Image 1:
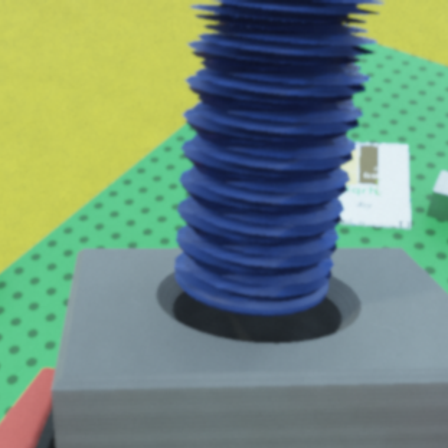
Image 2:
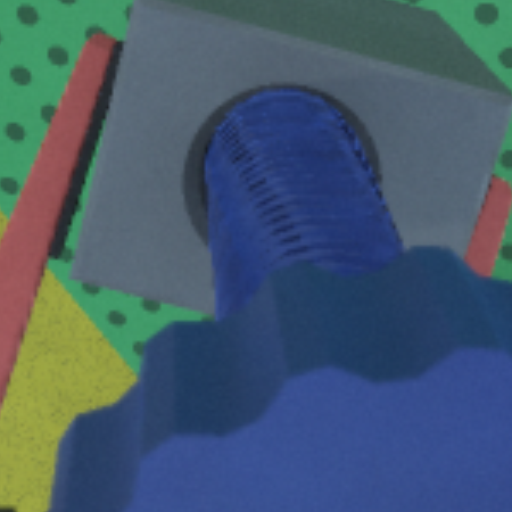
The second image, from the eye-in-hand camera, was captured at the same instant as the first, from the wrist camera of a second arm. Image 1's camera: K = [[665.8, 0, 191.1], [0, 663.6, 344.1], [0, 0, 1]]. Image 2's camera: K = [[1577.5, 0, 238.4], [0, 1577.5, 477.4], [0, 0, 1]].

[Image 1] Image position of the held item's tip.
(250, 282)

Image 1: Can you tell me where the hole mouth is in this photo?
(257, 295)

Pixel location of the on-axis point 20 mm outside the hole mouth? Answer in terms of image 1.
(271, 128)

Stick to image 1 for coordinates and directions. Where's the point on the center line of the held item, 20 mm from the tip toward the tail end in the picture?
(271, 119)

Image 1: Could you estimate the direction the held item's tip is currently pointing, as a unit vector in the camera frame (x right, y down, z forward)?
[-0.07, 0.86, 0.50]

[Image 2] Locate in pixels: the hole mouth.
(282, 184)

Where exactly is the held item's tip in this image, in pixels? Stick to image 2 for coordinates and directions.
(283, 166)

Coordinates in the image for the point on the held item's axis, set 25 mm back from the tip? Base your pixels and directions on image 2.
(297, 225)

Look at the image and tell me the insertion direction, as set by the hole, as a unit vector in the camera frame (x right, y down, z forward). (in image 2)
[-0.01, -0.40, 0.92]

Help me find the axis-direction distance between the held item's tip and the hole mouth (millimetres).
0.6

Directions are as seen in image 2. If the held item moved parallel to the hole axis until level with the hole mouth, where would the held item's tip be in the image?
(282, 165)

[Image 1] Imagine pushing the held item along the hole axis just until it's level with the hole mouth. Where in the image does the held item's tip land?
(250, 287)

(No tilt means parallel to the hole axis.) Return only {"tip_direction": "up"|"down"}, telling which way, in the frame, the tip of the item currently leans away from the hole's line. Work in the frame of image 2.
{"tip_direction": "up"}

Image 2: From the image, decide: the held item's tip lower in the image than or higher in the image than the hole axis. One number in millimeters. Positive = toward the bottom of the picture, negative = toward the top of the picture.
-2.4

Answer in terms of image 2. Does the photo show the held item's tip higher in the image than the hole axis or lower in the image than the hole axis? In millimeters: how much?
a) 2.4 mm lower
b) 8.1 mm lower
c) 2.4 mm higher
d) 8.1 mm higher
c

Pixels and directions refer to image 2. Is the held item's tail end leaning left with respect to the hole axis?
no

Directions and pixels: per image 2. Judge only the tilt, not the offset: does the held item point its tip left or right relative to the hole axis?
left

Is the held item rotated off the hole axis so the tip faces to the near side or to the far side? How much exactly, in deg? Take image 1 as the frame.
1° to the far side

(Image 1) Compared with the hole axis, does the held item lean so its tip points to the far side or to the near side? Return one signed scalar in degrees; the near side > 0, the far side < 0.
-1
